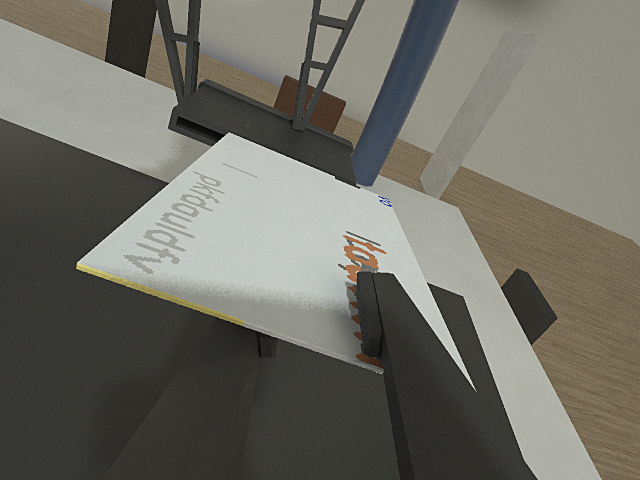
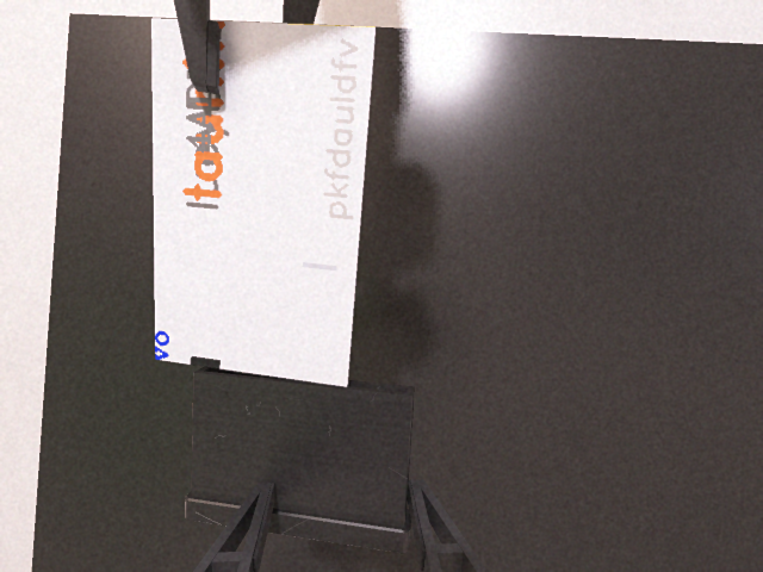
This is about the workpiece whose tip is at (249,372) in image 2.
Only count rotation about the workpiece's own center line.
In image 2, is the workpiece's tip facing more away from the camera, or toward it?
Away
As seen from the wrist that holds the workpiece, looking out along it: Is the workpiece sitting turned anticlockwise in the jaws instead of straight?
No
